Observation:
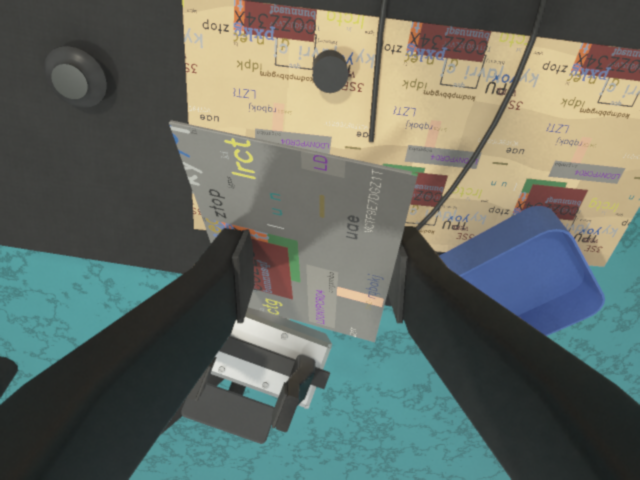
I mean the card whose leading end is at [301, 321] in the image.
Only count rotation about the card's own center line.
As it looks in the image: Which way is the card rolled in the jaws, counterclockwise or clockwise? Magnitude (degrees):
17° clockwise
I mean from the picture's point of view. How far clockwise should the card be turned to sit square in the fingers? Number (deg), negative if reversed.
-17
